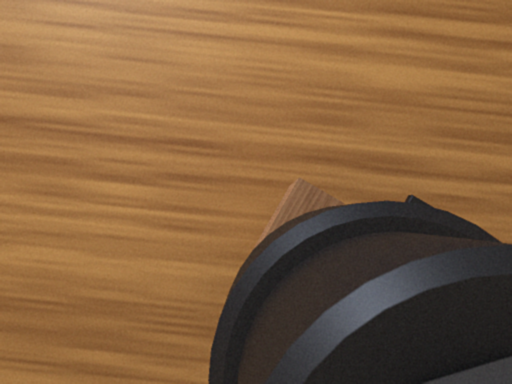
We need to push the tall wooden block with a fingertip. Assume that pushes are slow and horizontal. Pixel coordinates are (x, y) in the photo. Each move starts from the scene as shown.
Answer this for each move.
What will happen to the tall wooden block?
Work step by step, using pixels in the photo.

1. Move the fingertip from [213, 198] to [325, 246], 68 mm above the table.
Center of mass: [291, 231]
The push is 68 mm up, and the edge of the base is 11 mm past the center of mass.
Tipping takes table friction over about 0.2, and most tables have more.
Answer: It starts to tip over.

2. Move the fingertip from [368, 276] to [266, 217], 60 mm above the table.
Center of mass: [291, 231]
The push is 60 mm up, and the edge of the base is 10 mm past the center of mass.
Tipping takes table friction over about 0.2, and most tables have more.
Answer: It starts to tip over.
